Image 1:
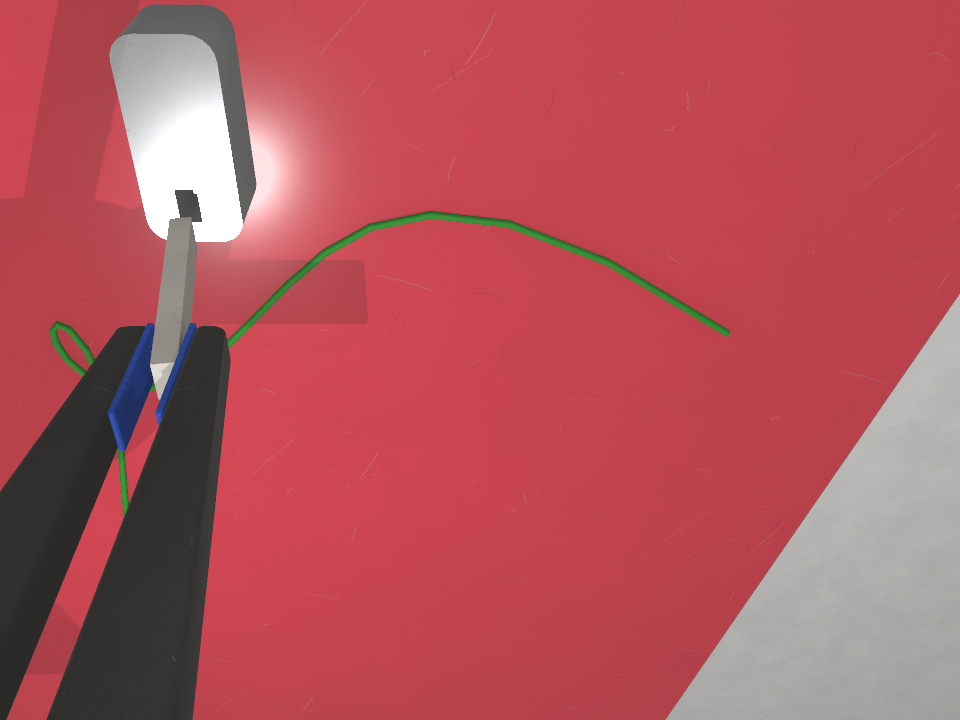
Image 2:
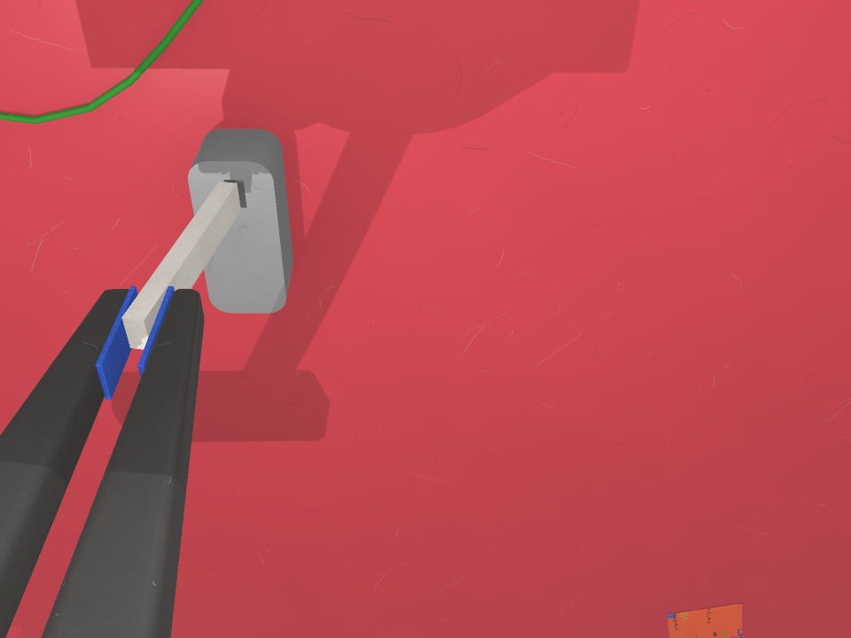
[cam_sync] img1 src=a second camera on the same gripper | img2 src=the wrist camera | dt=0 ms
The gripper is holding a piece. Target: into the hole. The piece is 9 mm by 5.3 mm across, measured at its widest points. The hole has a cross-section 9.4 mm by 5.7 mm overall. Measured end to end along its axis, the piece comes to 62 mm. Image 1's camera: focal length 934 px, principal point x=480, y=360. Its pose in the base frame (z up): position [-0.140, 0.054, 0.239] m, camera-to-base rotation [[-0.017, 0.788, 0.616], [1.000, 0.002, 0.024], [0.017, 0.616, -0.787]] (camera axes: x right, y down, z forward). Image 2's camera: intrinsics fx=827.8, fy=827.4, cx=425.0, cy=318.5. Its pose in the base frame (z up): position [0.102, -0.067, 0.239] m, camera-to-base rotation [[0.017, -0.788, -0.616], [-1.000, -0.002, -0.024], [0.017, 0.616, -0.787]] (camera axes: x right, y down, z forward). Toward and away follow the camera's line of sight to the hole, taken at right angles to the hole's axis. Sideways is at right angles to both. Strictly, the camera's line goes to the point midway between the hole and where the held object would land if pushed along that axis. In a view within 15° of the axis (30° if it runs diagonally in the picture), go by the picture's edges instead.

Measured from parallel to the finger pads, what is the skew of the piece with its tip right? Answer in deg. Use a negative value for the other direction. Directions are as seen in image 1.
-10
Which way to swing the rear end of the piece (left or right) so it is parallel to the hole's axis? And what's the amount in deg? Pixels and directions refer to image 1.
left, 8°
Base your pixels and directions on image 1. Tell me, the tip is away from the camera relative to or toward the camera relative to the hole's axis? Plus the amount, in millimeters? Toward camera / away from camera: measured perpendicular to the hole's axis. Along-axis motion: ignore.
away, 3.3 mm
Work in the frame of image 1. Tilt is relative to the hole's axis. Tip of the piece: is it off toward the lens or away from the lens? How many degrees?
Away from the lens, 6°
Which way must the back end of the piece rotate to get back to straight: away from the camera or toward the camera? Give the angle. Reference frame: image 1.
Away from the camera, 6°
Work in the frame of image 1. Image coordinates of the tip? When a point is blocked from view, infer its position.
x=183, y=233
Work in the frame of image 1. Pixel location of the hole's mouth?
x=188, y=205
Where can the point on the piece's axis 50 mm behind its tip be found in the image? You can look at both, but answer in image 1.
x=171, y=346
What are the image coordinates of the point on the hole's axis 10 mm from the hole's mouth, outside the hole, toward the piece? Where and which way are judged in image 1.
x=179, y=225
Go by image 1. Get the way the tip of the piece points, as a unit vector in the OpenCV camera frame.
[-0.20, -0.59, 0.78]
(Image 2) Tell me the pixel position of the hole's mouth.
x=235, y=194
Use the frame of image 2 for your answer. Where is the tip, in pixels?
x=230, y=196
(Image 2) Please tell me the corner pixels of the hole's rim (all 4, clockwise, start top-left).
x=223, y=180, x=243, y=180, x=247, y=207, x=227, y=207
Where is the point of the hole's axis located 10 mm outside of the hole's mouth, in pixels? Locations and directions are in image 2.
x=229, y=211
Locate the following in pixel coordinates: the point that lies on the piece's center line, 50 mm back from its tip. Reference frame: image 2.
x=158, y=302
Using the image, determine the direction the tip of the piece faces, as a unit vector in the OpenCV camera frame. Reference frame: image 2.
[0.16, -0.62, 0.77]
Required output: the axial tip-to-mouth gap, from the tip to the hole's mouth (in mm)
7.7 mm
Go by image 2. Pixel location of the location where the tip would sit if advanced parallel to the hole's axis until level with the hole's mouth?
x=234, y=183
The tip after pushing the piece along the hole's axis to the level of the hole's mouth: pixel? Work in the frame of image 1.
x=190, y=218
